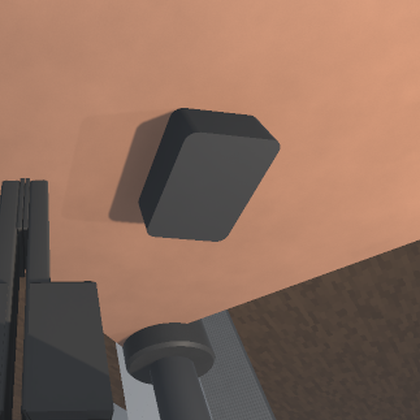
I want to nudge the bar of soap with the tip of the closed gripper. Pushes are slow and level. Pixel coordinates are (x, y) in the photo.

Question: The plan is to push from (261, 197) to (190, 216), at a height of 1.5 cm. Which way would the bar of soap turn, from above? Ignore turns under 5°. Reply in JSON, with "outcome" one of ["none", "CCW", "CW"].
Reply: {"outcome": "CW"}
